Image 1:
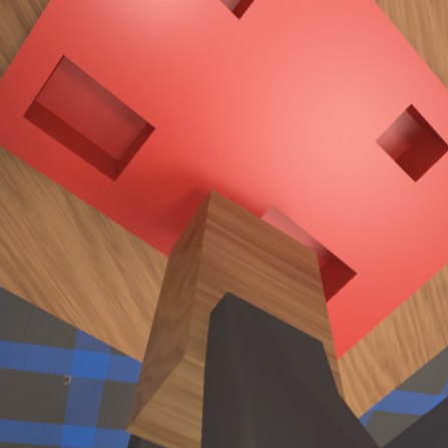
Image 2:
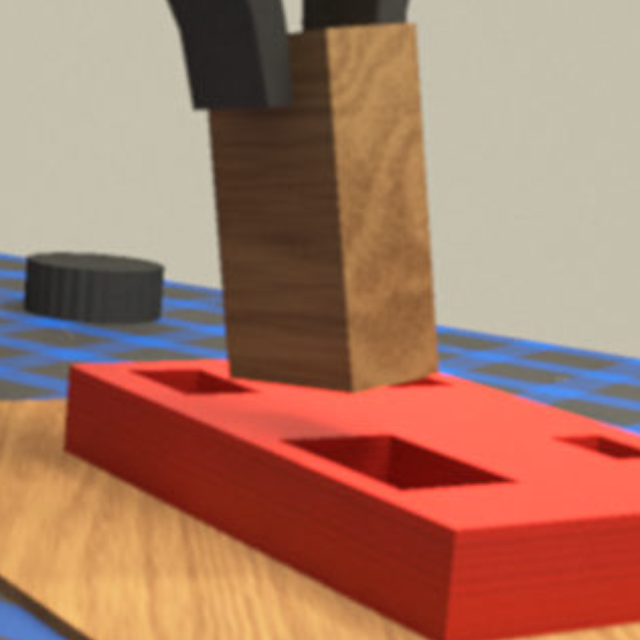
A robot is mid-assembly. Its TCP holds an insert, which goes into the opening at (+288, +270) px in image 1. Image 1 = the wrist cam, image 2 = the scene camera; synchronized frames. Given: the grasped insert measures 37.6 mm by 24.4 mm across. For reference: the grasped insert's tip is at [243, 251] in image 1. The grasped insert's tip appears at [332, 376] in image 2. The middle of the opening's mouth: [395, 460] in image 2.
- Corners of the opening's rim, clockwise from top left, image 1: [273, 204], [357, 273], [300, 327], [214, 267]
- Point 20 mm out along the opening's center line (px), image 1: [301, 302]
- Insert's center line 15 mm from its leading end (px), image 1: [242, 278]
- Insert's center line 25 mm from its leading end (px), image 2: [323, 256]
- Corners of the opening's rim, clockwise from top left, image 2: [275, 439], [390, 433], [522, 482], [400, 491]
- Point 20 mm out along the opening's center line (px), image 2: [404, 360]
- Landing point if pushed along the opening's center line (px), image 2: [326, 434]
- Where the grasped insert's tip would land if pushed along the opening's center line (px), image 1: [237, 233]

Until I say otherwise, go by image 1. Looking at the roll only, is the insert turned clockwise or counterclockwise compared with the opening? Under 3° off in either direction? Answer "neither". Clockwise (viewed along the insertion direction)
Counterclockwise

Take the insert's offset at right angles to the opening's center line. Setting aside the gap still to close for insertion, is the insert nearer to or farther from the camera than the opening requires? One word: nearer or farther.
nearer

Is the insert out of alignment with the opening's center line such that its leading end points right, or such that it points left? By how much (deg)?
9° right

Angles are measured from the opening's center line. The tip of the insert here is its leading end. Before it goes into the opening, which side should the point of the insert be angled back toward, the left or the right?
It should be angled back toward the left.

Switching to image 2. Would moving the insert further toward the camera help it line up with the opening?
Yes

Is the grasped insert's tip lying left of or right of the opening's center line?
Left
